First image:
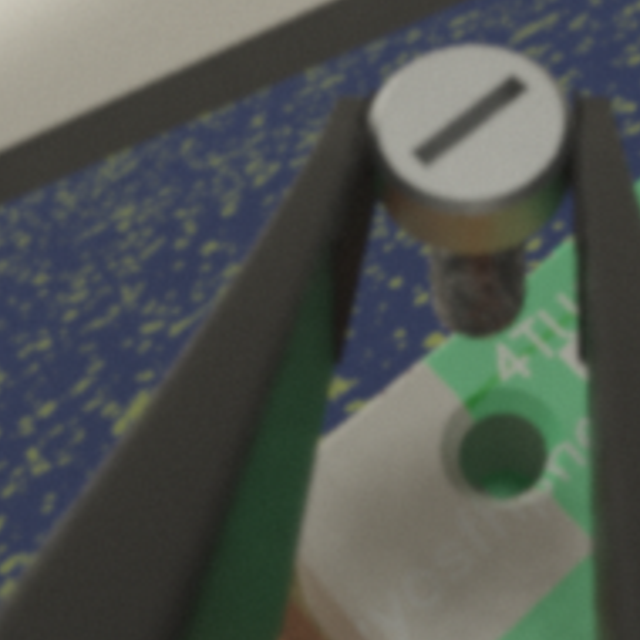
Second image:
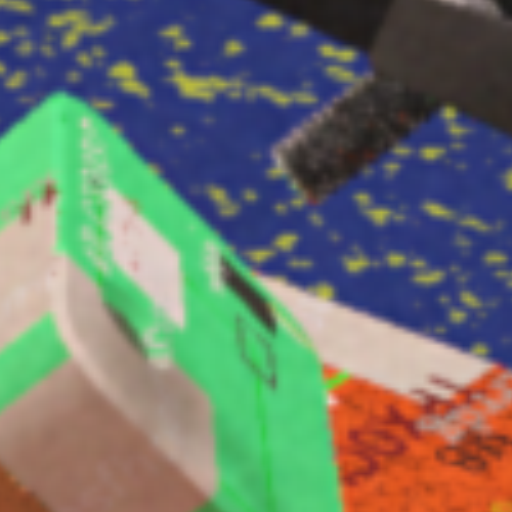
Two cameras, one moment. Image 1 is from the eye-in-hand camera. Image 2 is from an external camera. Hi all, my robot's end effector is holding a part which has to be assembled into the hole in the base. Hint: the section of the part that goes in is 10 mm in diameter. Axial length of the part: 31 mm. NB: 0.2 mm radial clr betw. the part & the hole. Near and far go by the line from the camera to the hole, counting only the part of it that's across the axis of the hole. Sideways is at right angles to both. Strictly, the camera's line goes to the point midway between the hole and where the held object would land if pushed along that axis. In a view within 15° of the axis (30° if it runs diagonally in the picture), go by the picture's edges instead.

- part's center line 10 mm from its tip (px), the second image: (358, 127)
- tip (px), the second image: (296, 176)
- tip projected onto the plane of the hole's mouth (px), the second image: (122, 312)
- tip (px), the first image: (479, 299)
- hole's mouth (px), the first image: (502, 446)
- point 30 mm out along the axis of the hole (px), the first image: (497, 307)
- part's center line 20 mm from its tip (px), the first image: (474, 188)
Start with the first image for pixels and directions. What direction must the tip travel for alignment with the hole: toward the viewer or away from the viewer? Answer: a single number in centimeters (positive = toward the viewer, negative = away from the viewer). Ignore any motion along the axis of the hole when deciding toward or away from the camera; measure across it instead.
0.2
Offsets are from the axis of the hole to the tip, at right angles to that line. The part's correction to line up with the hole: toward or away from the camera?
Toward
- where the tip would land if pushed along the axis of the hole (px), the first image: (486, 433)
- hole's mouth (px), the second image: (135, 323)
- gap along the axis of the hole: 2.9 cm
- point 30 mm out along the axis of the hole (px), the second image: (314, 183)
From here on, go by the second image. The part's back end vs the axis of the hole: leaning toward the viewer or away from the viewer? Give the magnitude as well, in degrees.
0°
